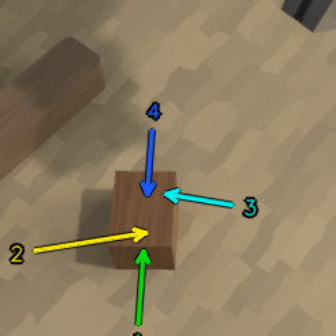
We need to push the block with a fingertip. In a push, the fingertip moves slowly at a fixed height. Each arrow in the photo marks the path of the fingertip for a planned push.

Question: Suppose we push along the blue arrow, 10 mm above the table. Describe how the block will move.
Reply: It slides along with almost no turn.
